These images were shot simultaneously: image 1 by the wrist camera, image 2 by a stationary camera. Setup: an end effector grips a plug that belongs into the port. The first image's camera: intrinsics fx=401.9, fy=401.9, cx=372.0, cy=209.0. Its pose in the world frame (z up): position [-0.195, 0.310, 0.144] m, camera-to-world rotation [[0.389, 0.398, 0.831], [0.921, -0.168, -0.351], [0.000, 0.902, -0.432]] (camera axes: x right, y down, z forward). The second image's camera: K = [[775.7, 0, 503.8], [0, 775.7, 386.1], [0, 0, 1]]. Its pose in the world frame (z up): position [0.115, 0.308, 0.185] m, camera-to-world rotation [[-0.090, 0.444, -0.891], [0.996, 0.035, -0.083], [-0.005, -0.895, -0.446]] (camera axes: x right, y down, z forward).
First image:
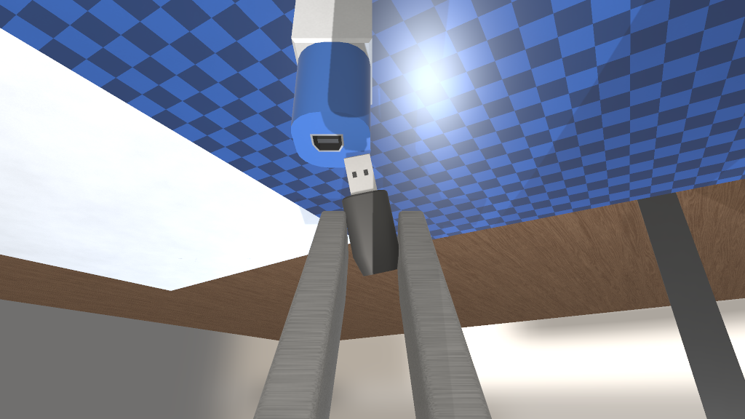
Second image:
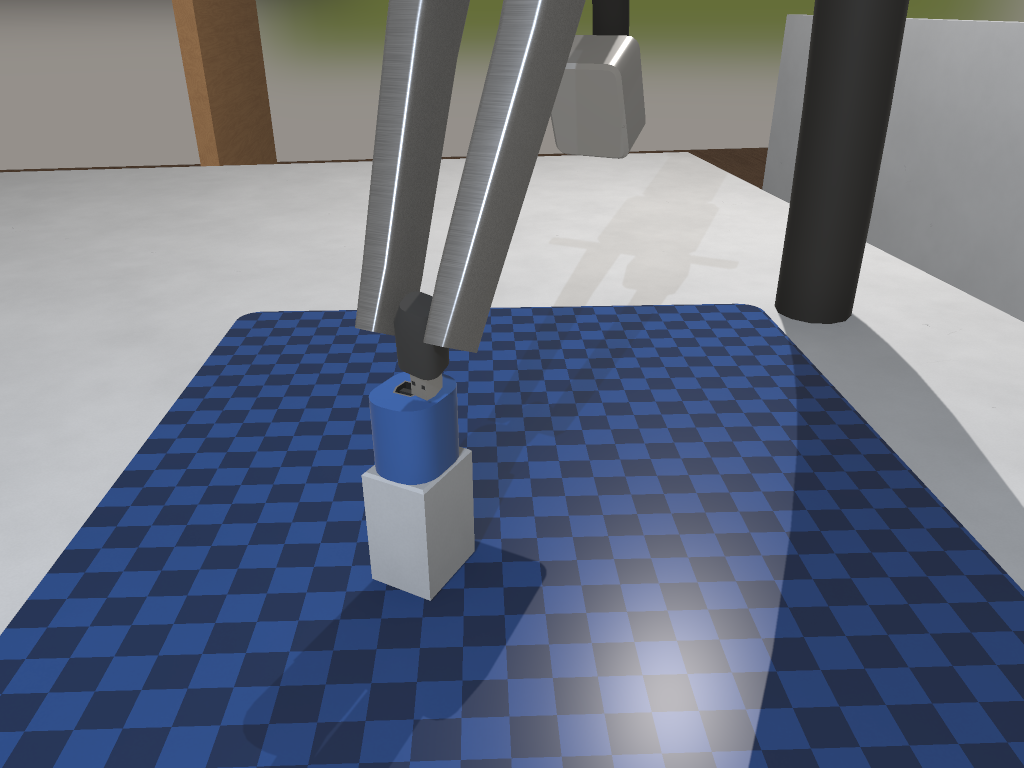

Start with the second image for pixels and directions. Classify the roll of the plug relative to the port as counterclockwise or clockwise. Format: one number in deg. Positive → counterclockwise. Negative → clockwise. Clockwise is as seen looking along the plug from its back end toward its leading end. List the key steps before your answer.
Across its leading end, its midline runs from (414, 385) to (436, 394)
Matched to the port, that would run from (414, 385) to (436, 394)
So it's rolled about 0°
So: 0
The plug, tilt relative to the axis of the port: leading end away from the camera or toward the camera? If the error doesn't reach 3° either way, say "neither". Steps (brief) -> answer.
If it were straight, the plug would be seen about 63° from end-on
It's seen about 42° from end-on
Its back end leans 63 - 42 = 21° toward the camera, so its leading end points away from the camera
So: away
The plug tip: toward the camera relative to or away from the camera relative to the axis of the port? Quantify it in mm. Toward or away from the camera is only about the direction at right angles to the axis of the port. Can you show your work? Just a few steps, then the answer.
The second image: leading end at (425, 390), port at (409, 389)
The first image: leading end at (356, 158), port at (327, 143)
Let g be the gap along the axis, d the offset away from the second image's camera, and s the offset to the right in the second image
s ≈ 5.1 mm
In the second image it looks -0.6 mm out along the axis: 0.9 g + 0.44 d = -0.6
In the first image it looks 4.1 mm out along the axis: 0.82 g - 0.42 d - 0.39 s = 4.1
Solving: g = 3.3 mm, d = -8.1 mm
So: toward, 8.1 mm
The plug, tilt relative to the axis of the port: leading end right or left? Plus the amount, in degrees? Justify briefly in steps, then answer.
Leading end at (425, 390)
30 mm back along its center line: (420, 319)
If it were straight, that would be at (420, 299)
The difference has a component of 1.3 px left
At about 3.47 px/mm, that's 1.3 / 3.47 = 0.4 mm
Its back end leans asin(0.4 / 30) = 1° that way, so its leading end points right
So: right, 1°
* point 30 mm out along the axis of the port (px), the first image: (322, 233)
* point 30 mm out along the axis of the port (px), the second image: (403, 301)
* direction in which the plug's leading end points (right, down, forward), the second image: [-0.03, 0.67, 0.74]
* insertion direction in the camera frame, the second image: [0.01, 0.90, 0.45]
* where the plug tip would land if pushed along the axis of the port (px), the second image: (426, 399)
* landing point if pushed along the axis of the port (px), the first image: (356, 149)
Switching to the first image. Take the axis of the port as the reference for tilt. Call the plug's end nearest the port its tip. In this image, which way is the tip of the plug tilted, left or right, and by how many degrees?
Left, 13 degrees
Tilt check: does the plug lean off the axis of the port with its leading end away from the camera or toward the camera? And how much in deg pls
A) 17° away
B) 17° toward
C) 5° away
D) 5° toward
B
